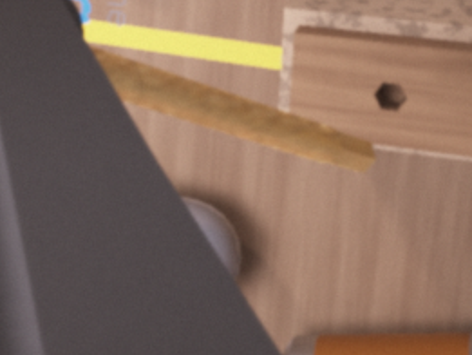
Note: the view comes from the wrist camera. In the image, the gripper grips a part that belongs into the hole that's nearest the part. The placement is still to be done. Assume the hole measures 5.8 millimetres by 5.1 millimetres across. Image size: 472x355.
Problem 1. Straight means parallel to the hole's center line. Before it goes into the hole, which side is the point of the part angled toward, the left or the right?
It's angled toward the right.
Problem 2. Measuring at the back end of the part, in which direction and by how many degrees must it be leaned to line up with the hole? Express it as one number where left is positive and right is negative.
-27°
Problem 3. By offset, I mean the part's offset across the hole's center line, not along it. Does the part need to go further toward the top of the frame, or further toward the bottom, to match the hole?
Further toward the bottom
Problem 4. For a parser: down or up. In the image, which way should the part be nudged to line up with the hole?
down
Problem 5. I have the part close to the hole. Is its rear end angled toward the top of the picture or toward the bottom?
Top
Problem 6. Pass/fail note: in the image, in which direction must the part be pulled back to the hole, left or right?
Right
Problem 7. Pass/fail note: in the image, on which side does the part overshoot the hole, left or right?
Left
